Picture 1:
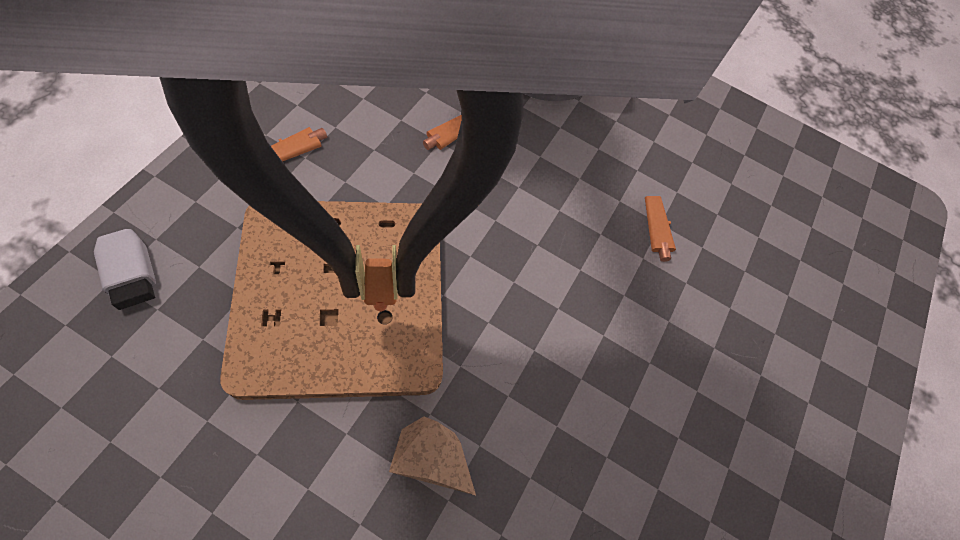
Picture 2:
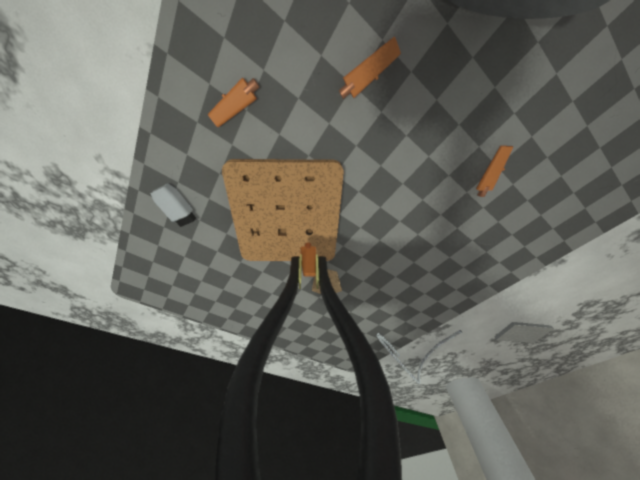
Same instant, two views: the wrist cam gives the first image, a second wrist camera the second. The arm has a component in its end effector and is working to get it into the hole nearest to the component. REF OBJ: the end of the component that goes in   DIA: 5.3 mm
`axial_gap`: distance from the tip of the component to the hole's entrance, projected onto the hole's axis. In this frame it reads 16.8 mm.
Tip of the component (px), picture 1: (380, 305)
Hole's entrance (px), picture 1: (384, 317)
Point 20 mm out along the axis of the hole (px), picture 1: (383, 299)
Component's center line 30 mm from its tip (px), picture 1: (378, 270)
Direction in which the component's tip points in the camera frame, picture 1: [-0.15, 0.45, 0.88]
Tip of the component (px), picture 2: (307, 244)
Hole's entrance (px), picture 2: (309, 232)
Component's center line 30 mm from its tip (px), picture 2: (309, 269)
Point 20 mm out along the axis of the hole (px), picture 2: (309, 246)
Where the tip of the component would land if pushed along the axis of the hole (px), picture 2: (307, 233)
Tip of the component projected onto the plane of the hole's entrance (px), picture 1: (382, 320)
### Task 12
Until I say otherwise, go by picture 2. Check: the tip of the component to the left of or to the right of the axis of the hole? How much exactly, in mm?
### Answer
Left, 1.1 mm
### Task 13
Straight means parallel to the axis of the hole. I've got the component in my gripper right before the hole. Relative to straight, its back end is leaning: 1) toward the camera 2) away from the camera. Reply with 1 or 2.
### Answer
1
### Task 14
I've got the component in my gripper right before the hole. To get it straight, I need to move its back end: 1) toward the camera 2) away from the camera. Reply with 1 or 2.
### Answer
2
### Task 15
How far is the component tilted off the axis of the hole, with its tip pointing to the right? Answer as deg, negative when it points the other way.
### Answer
-1
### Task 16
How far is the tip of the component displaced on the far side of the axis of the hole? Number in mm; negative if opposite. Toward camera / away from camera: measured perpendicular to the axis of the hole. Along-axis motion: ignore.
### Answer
1.2
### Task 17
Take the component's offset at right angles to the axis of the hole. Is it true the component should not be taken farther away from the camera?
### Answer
Yes
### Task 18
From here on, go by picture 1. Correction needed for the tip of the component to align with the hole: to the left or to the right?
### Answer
Right
